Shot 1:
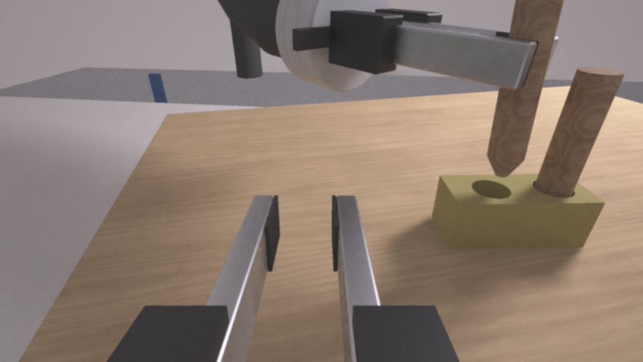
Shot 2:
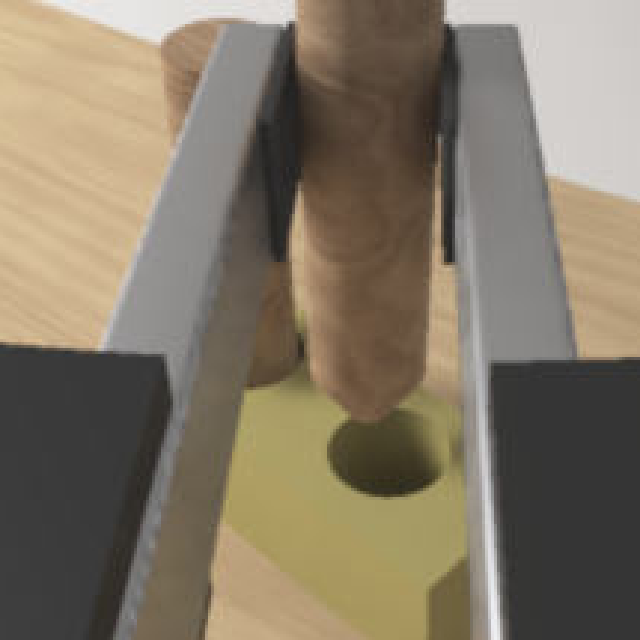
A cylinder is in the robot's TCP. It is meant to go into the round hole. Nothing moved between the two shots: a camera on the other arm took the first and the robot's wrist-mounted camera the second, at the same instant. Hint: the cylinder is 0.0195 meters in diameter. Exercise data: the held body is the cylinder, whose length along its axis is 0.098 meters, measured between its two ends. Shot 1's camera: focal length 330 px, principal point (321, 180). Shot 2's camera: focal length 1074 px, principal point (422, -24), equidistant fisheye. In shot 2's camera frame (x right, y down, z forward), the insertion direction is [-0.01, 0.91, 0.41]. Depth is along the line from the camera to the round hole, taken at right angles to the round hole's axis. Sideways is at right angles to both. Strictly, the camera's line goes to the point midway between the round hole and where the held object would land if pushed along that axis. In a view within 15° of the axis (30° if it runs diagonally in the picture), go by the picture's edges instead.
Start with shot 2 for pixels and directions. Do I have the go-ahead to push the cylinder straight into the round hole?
No. Tilt the cylinder's rear end 4° to the far side, pivoting on its bottom. Move the cylinder 3.5 mm right and 2.4 mm to the near side. Then push it straight in.
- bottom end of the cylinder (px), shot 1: (501, 174)
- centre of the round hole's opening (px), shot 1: (491, 189)
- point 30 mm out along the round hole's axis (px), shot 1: (504, 143)
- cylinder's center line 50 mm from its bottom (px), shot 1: (519, 89)
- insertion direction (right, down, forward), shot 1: [0.01, 0.87, 0.50]
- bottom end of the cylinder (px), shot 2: (367, 407)
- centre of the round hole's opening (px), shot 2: (388, 451)
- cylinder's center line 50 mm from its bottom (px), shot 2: (368, 188)
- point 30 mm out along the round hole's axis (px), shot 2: (387, 331)
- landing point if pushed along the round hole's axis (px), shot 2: (368, 441)
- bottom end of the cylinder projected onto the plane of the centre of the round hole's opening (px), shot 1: (497, 188)
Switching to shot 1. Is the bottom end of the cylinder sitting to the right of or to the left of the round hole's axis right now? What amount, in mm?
right, 3.2 mm
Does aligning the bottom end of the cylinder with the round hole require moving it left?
yes
